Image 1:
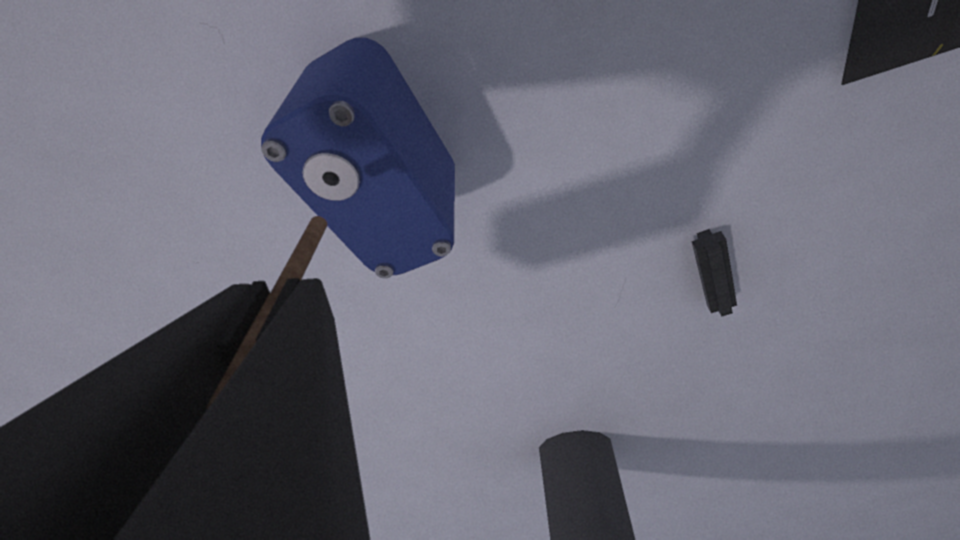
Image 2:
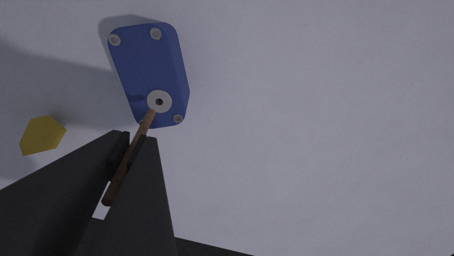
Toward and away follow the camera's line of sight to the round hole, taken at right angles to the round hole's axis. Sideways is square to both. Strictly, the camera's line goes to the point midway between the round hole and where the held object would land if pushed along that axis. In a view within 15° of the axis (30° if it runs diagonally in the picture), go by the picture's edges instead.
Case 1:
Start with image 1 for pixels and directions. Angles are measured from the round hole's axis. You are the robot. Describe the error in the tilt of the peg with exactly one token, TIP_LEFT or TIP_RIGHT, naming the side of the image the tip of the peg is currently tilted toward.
TIP_RIGHT
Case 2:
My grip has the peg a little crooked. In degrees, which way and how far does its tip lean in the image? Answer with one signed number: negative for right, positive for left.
-4.0°
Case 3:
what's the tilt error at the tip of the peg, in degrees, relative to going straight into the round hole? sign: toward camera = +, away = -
-7.9°
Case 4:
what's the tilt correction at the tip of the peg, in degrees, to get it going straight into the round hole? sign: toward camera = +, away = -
+7.9°
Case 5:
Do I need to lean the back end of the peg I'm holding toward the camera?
No.
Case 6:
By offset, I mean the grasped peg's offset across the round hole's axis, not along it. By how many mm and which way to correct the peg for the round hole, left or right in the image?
1.0 mm left
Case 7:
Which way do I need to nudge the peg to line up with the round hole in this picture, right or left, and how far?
Left, 1.0 mm
